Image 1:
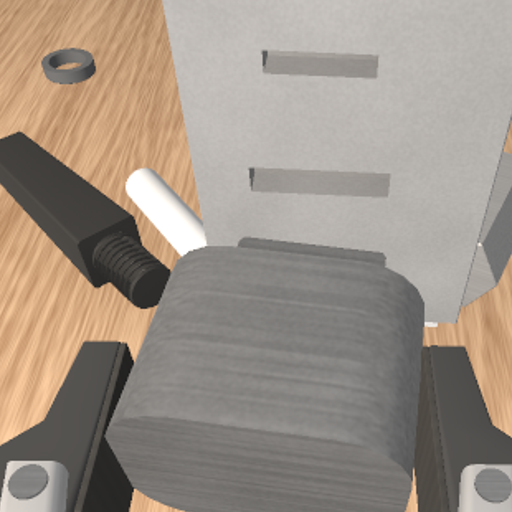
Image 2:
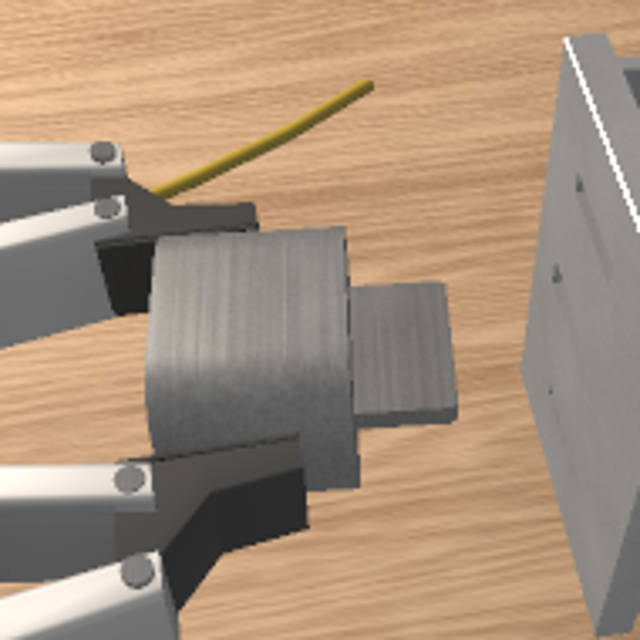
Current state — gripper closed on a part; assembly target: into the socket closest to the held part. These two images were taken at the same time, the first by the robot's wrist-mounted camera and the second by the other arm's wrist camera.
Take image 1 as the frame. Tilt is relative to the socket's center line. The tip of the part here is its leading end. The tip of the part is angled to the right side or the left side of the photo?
It is angled to the right side.

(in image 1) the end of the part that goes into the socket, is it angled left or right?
right

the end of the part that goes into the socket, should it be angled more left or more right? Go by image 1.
left

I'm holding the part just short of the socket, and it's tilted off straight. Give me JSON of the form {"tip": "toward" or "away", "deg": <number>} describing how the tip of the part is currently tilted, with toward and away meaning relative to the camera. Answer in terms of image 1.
{"tip": "toward", "deg": 2}

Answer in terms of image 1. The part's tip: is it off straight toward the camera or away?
Toward, by 2°.
